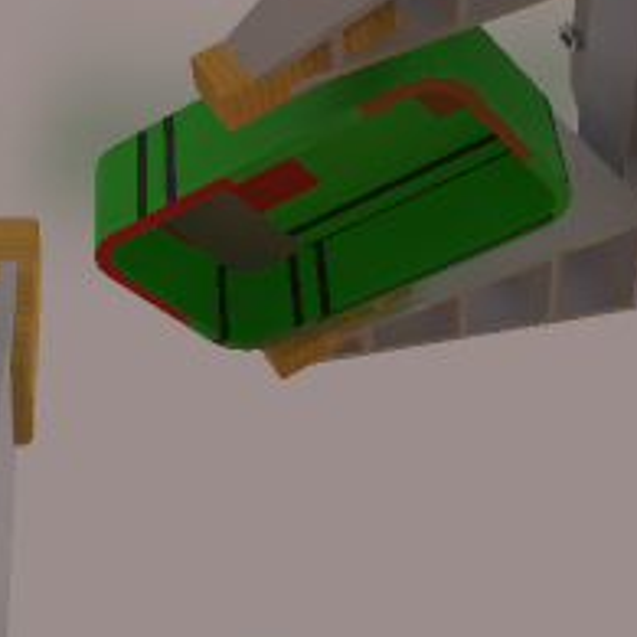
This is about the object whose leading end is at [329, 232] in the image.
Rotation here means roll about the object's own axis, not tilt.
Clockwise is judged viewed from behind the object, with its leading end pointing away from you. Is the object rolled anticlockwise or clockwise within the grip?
clockwise
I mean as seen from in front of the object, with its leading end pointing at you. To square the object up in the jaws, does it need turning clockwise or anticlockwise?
clockwise
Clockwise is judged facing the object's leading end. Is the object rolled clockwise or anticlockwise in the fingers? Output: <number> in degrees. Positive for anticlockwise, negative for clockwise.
30
